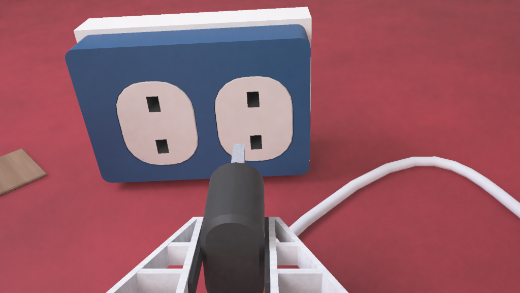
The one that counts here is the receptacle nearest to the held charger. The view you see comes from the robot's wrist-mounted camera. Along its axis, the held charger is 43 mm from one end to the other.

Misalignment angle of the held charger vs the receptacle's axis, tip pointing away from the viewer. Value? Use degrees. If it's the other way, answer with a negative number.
0
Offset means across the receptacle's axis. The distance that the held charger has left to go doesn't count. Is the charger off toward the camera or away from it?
toward
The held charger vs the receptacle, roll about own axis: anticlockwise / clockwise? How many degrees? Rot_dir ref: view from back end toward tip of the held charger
3 deg clockwise
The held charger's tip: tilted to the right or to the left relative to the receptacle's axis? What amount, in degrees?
0 deg
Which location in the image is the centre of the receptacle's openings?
[254, 121]
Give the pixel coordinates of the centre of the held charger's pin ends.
[240, 175]
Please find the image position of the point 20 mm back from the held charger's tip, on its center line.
[237, 212]
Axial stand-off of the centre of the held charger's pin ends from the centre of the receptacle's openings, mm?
43.7 mm
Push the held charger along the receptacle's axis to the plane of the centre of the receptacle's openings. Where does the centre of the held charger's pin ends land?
[244, 119]
